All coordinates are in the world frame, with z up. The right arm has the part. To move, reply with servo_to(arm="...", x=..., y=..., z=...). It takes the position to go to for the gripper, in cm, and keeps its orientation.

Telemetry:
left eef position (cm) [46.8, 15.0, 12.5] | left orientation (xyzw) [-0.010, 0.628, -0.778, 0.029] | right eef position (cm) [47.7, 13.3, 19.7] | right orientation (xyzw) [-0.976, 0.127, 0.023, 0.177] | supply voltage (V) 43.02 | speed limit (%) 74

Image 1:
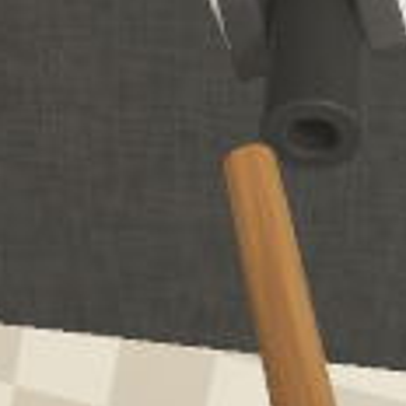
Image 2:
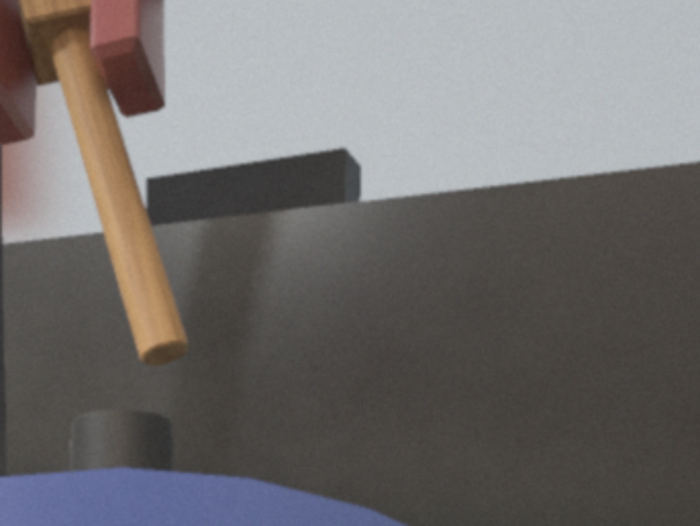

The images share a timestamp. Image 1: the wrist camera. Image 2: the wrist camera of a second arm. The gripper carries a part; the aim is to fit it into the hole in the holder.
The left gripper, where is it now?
[46.8, 15.0, 12.5]
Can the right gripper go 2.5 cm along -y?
servo_to(arm="right", x=47.7, y=10.8, z=19.7)
